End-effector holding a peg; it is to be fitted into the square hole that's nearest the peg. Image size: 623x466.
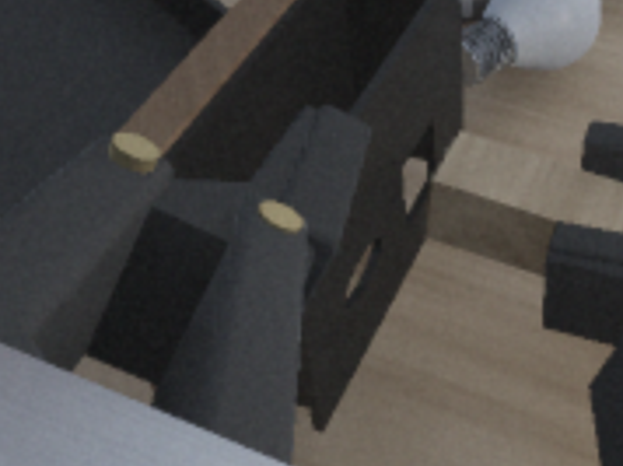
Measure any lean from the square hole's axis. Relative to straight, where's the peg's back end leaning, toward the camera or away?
It's leaning away from the camera.

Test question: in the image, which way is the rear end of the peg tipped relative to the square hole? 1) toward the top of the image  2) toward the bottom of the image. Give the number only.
2

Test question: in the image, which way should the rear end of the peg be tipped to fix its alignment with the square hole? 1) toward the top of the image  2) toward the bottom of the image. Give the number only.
1
